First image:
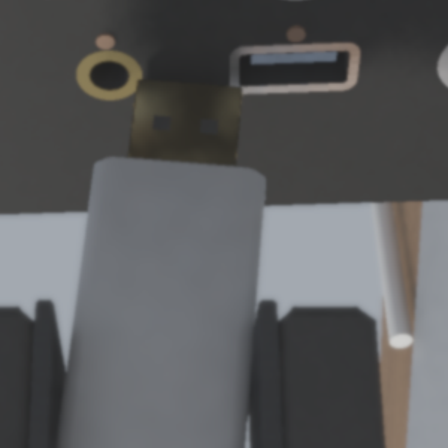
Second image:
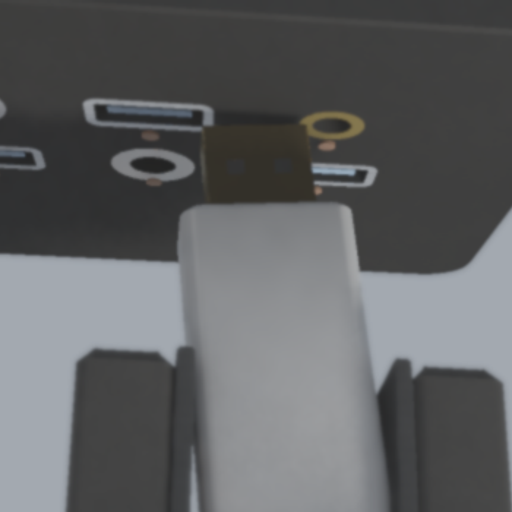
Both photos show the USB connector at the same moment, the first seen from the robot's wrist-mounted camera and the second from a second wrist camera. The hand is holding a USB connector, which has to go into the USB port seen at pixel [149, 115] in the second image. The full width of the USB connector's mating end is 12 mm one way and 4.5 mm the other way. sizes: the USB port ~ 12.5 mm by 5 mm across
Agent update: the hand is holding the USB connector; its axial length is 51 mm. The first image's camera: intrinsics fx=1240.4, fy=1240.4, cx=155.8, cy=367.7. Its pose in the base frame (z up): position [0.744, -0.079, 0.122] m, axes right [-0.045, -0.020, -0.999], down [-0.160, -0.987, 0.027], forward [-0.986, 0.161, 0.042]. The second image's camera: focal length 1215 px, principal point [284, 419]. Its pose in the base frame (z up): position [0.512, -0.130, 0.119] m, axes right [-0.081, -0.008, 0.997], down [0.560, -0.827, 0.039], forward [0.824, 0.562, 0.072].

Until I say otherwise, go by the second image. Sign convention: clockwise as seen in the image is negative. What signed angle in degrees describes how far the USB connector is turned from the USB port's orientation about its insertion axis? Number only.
-3
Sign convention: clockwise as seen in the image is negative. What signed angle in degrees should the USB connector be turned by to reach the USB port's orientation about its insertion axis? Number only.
3
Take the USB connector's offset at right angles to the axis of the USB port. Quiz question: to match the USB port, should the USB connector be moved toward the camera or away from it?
Away from it
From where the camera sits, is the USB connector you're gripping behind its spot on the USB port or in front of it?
In front
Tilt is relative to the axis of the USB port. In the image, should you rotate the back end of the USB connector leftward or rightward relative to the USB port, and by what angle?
Leftward, 6°
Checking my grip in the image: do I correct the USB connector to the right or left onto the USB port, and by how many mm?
Left, 11.9 mm
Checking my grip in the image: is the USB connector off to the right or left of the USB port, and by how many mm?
Right, 11.9 mm
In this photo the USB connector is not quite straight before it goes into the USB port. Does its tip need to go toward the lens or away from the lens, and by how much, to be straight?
Toward the lens, 12°
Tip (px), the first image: [189, 92]
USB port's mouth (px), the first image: [293, 68]
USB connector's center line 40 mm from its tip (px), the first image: [154, 422]
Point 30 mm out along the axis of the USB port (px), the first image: [312, 277]
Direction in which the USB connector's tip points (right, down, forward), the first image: [0.10, -0.93, 0.36]
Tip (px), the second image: [252, 134]
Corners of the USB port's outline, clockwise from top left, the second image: [92, 102], [204, 109], [203, 127], [95, 121]
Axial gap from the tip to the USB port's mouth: 2.1 mm
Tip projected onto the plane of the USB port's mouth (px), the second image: [253, 117]
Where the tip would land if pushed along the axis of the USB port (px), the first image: [189, 79]
